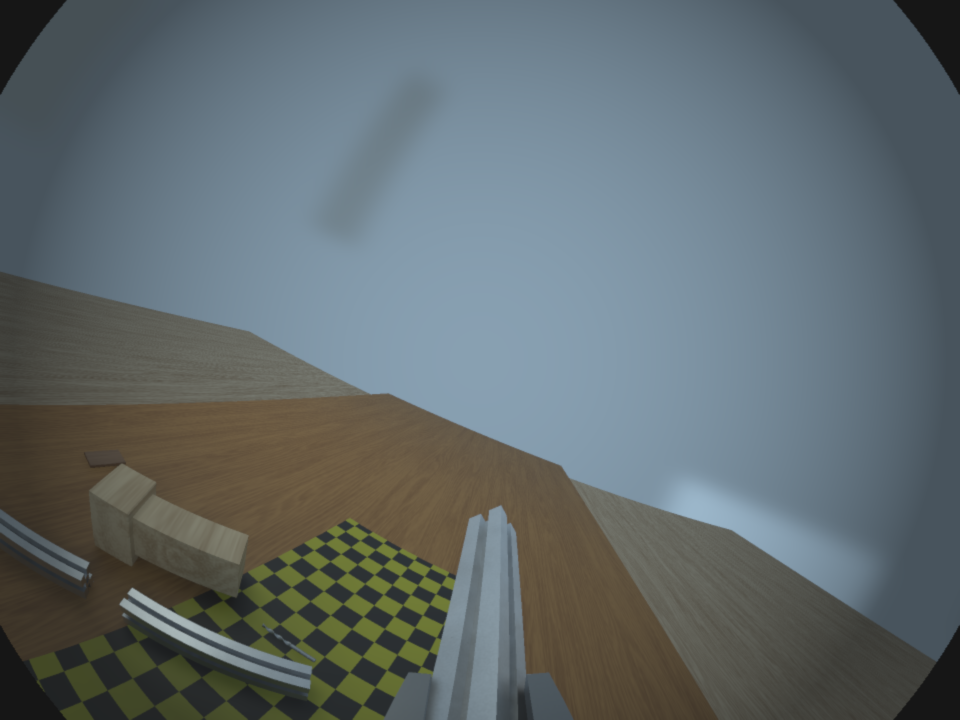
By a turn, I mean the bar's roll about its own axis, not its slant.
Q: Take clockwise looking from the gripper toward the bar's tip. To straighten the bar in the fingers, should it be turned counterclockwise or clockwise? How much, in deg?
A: Clockwise, 26°
